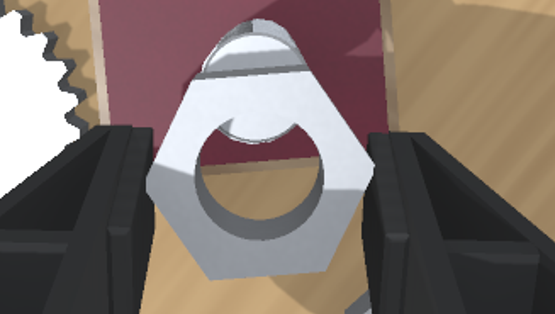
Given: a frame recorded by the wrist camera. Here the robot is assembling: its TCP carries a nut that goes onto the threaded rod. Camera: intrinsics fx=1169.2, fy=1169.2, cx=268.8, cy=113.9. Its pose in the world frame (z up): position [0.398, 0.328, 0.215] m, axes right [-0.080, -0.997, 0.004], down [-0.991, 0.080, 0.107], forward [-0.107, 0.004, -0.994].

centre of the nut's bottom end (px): (259, 160)
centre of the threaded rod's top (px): (255, 88)
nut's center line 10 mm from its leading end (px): (259, 176)
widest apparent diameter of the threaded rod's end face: 111 px
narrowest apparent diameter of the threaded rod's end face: 110 px
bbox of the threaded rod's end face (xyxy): [200, 32, 310, 142]
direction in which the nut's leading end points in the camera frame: [0.00, -0.11, 0.99]
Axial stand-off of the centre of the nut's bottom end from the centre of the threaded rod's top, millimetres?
Unclear from nearly end-on: about 0 to 5 mm. A look from the side would help.
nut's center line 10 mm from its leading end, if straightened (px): (259, 176)
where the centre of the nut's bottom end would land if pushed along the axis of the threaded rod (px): (259, 159)
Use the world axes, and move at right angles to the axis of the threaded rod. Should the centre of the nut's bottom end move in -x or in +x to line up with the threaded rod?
+x
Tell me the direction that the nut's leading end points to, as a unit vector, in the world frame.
[0.00, 0.00, -1.00]
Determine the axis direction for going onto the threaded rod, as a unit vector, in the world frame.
[0.00, 0.00, -1.00]
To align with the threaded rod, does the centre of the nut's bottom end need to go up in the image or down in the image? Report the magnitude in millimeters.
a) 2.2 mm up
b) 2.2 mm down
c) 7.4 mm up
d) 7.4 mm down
c
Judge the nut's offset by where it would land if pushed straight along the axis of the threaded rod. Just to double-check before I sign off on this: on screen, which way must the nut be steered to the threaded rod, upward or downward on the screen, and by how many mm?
Upward, 7.4 mm
